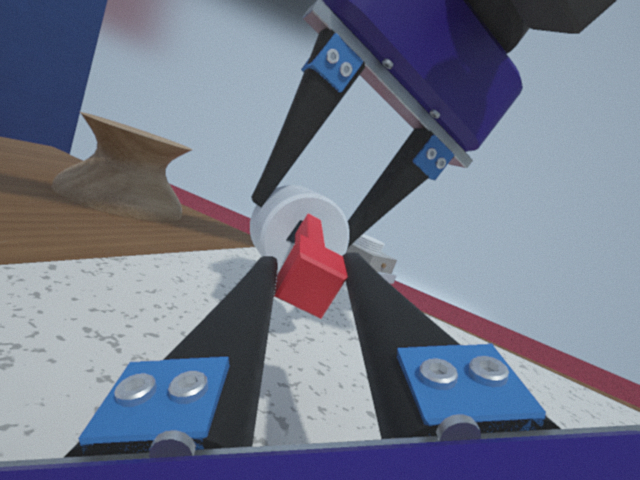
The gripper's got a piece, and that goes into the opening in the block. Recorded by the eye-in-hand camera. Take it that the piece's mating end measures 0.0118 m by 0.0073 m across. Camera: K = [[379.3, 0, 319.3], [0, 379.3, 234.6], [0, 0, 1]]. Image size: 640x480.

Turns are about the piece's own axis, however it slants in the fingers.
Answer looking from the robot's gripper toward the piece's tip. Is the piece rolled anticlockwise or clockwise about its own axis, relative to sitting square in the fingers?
clockwise
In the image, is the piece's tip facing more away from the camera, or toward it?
away
